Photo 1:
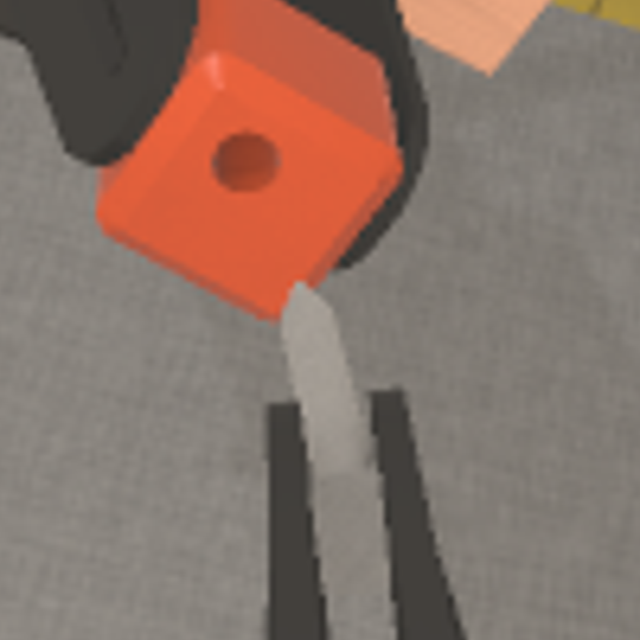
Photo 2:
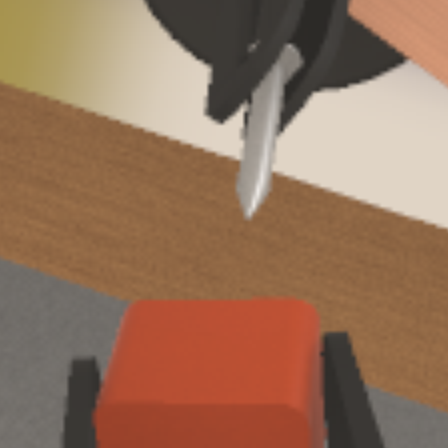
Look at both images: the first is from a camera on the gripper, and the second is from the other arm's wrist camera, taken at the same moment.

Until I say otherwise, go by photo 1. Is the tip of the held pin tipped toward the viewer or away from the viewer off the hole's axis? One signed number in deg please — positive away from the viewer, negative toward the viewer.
4

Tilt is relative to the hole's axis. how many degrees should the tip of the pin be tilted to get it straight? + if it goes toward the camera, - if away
+4°

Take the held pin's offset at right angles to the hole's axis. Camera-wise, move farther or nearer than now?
Farther

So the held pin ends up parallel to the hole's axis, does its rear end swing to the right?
no

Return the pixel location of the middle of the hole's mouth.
[246, 163]

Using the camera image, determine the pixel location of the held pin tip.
[298, 284]

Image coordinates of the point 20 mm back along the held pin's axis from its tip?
[326, 402]

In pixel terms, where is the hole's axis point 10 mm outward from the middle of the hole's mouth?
[250, 216]

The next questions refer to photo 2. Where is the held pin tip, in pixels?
[248, 217]

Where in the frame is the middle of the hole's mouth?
[248, 342]

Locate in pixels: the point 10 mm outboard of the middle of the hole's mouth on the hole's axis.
[256, 296]

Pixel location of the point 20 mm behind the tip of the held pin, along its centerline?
[261, 135]

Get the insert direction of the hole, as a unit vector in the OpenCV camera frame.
[-0.17, 0.58, -0.79]

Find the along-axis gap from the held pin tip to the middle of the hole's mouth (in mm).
24 mm

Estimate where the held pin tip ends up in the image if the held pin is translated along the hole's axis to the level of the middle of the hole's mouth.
[227, 320]

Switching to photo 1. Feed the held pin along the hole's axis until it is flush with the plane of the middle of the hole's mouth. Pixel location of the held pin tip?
[285, 149]
